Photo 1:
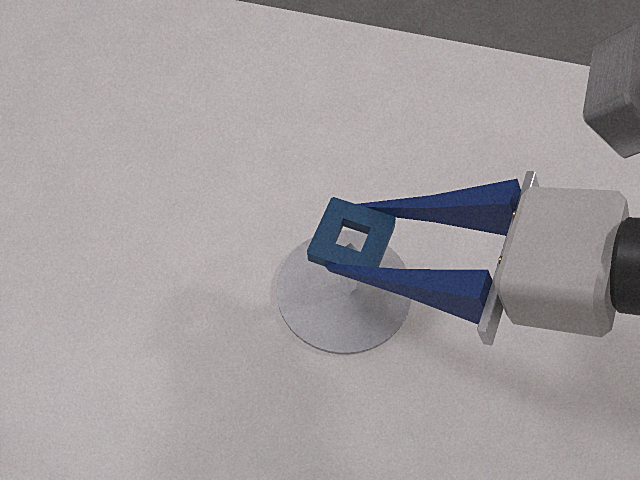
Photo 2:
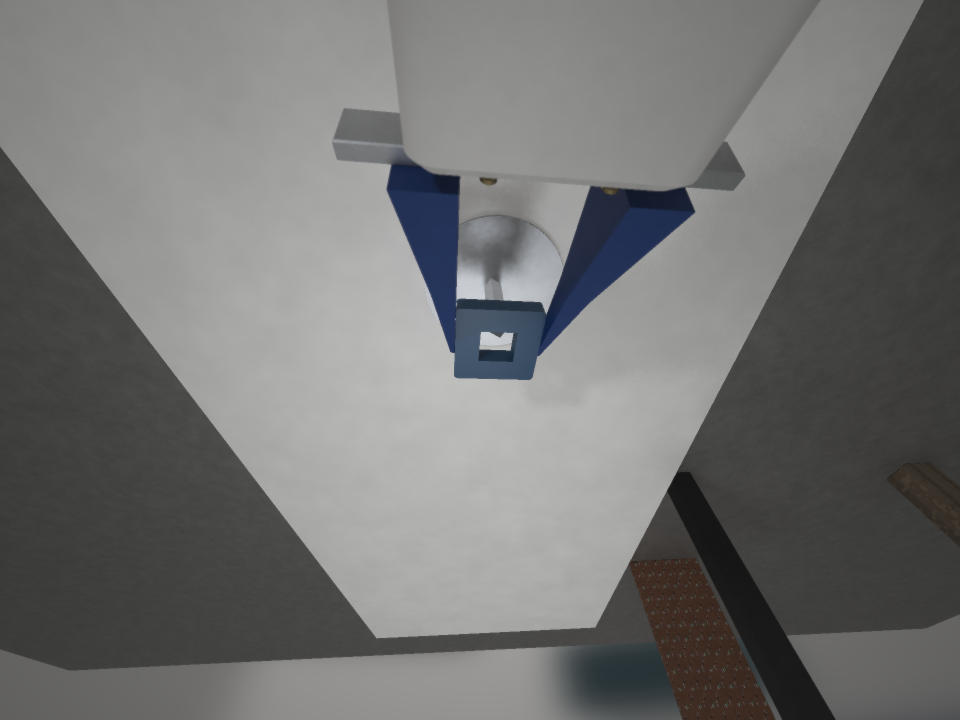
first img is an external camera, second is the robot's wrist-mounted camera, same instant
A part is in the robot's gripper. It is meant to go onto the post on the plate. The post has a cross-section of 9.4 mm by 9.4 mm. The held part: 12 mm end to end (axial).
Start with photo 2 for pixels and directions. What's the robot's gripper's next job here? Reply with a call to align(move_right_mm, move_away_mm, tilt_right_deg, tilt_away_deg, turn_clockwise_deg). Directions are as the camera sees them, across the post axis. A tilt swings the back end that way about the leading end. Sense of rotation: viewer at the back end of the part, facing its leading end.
align(2.1, 0.7, -1, -1, 29)
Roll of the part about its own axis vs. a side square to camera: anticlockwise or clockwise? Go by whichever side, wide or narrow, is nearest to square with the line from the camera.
clockwise
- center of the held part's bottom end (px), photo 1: (351, 242)
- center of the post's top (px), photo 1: (349, 250)
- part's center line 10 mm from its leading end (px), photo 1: (351, 236)
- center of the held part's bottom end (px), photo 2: (495, 336)
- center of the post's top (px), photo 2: (498, 329)
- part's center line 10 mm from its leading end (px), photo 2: (497, 345)
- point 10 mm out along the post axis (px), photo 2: (499, 338)
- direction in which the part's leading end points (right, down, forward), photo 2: [-0.05, -0.62, 0.78]
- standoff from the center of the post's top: 8.2 mm
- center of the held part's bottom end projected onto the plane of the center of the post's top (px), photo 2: (494, 328)
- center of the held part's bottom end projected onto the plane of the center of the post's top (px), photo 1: (351, 248)
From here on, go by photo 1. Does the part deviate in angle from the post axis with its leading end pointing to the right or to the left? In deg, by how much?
right, 0.9 degrees
